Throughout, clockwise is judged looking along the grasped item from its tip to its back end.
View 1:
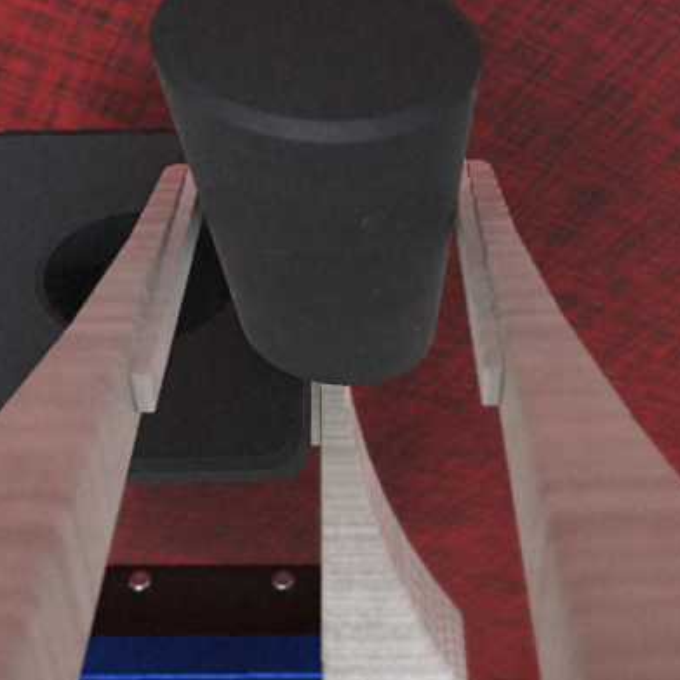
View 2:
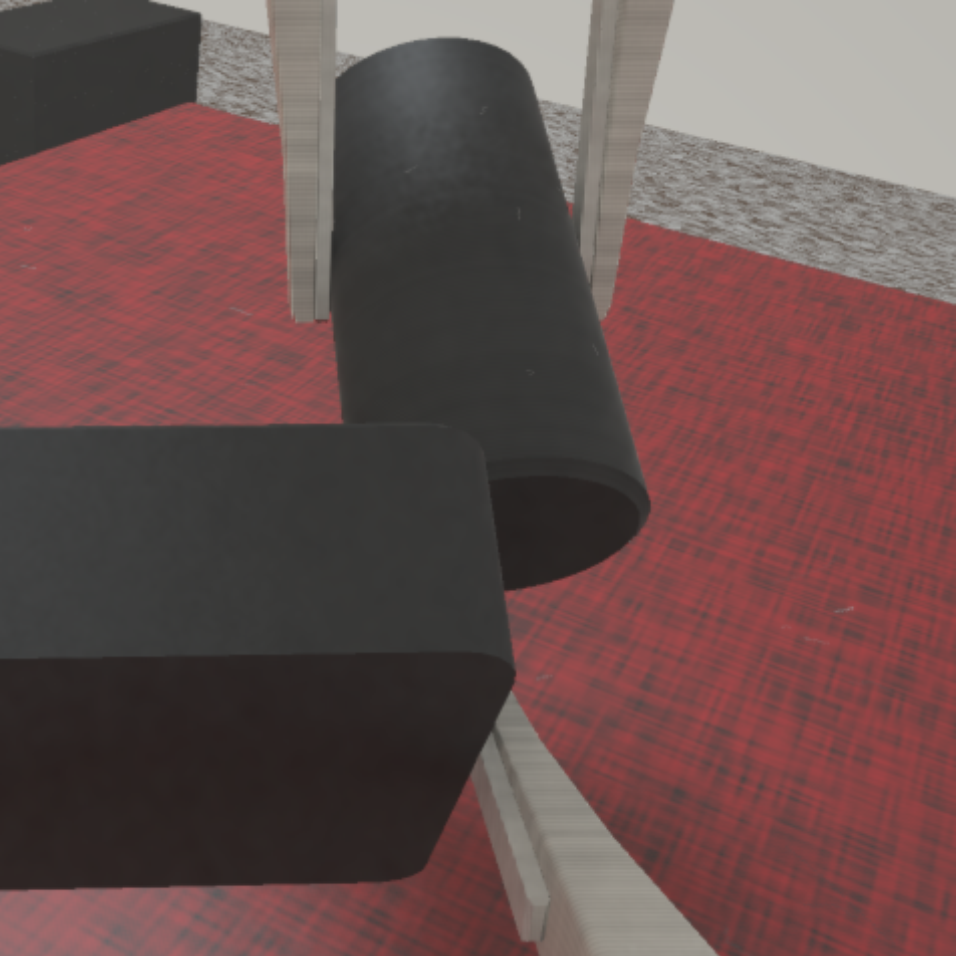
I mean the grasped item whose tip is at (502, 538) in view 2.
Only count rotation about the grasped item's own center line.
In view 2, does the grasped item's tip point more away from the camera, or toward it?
Toward
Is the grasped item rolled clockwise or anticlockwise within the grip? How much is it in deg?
9° anticlockwise
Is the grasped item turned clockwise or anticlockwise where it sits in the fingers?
Anticlockwise
